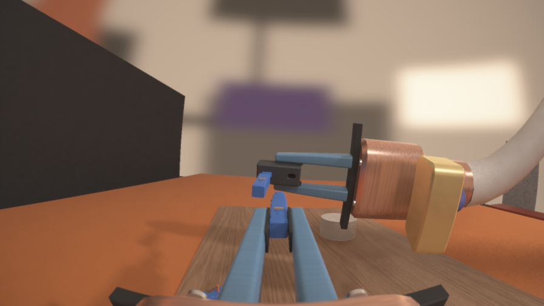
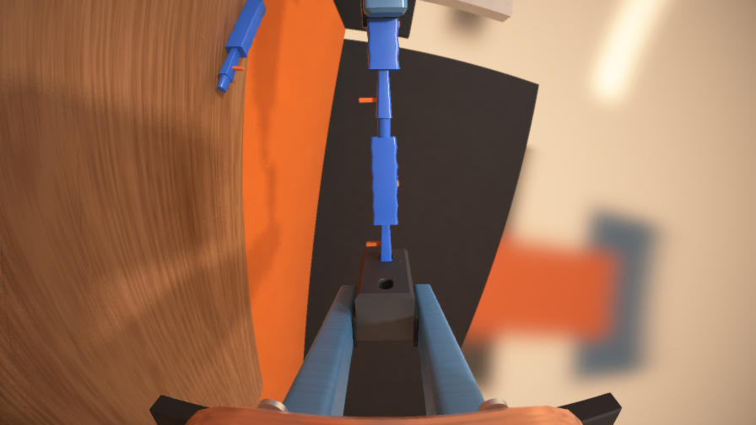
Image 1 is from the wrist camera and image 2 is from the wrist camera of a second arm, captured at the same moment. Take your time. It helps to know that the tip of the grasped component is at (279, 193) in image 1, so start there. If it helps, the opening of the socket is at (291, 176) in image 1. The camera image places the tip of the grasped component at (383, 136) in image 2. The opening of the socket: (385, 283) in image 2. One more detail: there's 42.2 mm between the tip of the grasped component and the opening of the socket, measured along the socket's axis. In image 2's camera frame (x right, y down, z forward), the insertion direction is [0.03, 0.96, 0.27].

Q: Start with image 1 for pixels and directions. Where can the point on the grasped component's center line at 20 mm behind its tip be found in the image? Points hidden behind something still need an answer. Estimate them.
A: (278, 206)

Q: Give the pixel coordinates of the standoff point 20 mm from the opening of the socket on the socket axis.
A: (290, 184)

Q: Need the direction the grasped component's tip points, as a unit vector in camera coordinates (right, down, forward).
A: [0.03, -0.17, 0.98]

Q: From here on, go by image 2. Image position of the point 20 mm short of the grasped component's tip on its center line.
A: (382, 66)

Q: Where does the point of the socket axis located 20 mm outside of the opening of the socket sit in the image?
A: (384, 219)

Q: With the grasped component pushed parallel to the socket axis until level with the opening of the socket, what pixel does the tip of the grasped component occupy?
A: (386, 273)

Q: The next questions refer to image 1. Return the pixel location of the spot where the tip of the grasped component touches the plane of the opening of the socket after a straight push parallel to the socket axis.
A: (283, 175)

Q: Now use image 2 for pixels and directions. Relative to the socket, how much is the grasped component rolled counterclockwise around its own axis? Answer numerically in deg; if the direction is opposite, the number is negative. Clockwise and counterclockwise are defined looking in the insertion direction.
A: +5

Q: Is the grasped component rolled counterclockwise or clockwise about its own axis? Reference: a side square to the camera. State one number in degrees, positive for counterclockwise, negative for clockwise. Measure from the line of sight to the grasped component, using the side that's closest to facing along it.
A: +4

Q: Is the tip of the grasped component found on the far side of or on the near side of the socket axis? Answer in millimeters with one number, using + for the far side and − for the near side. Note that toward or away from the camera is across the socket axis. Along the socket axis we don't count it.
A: +6.5

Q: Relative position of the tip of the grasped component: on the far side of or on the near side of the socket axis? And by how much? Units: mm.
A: 6.5 mm to the far side

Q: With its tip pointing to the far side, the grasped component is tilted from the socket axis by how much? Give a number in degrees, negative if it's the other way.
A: +5

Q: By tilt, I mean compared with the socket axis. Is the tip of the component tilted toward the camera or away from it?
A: away
